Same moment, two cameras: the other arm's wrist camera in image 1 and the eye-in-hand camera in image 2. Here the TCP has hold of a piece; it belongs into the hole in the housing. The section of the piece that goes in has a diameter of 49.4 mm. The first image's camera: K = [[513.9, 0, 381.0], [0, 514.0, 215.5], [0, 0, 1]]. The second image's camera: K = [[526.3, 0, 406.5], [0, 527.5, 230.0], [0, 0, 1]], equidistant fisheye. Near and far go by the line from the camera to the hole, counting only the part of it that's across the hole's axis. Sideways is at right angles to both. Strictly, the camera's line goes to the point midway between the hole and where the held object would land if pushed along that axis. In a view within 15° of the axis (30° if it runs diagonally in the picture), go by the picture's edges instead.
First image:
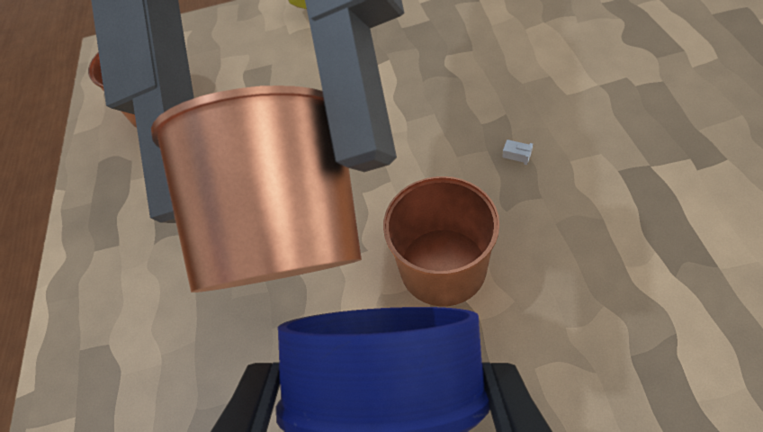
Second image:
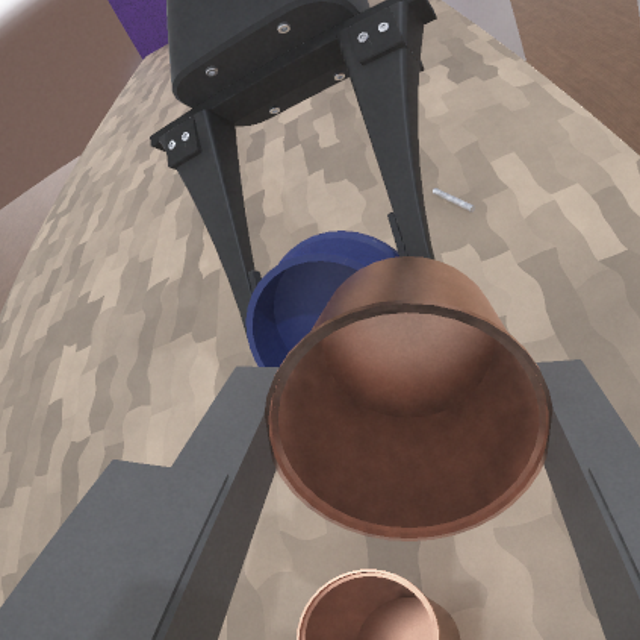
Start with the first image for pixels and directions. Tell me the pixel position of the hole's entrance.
(378, 318)

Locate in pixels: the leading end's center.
(279, 275)

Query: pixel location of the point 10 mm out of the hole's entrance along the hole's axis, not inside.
(376, 283)

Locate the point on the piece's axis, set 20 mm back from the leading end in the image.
(267, 209)

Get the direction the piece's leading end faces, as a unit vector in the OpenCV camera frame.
[0.20, 0.97, -0.12]

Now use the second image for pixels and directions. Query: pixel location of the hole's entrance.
(327, 339)

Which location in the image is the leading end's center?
(408, 343)

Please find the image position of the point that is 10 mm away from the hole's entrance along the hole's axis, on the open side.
(317, 353)

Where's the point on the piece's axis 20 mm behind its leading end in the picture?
(408, 377)

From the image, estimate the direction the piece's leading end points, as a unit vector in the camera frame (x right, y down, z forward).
[0.00, -0.21, 0.98]

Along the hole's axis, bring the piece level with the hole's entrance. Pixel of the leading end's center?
(415, 324)

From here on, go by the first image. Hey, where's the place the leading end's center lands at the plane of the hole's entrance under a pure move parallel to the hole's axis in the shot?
(281, 322)

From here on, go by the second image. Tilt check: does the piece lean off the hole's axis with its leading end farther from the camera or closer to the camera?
farther

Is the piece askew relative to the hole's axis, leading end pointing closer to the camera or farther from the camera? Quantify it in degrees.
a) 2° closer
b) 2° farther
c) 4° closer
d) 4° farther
d

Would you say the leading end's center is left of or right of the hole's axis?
right

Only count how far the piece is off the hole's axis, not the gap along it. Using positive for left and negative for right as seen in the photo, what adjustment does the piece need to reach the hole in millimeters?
+21 mm

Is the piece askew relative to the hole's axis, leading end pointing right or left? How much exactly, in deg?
7° left

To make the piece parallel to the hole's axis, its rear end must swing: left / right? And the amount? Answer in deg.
7° left

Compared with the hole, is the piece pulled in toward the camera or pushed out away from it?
Pulled in

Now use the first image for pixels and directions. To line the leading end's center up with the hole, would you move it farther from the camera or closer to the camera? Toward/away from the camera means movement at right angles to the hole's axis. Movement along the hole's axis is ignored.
closer
